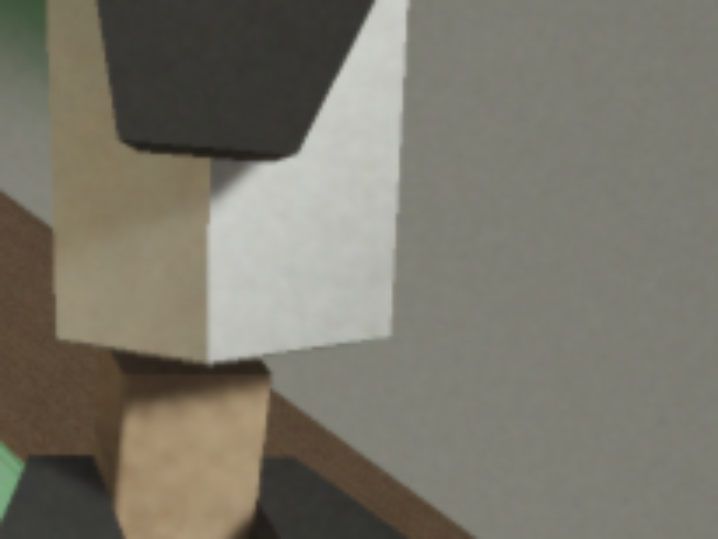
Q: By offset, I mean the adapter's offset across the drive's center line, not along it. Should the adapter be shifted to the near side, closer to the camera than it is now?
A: No
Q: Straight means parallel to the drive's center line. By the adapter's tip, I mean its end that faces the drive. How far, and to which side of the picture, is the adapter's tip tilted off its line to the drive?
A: 5° to the right
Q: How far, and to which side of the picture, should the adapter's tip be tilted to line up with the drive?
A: 5° to the left
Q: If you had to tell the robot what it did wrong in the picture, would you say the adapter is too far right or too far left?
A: I'd say it's too far right.
